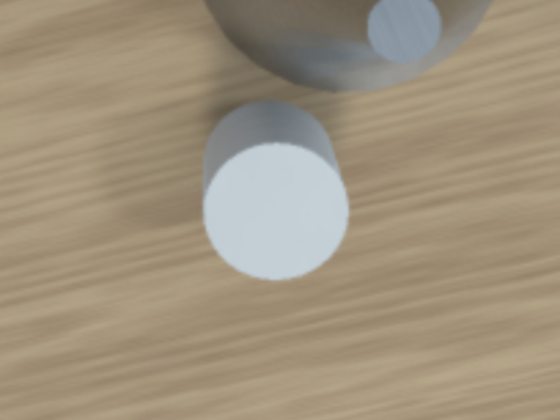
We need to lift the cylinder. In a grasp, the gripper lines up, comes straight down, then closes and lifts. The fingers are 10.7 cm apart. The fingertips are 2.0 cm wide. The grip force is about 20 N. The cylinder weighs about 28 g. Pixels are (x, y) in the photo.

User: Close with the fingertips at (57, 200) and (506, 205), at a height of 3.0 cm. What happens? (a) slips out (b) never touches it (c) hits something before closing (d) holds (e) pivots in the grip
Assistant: d
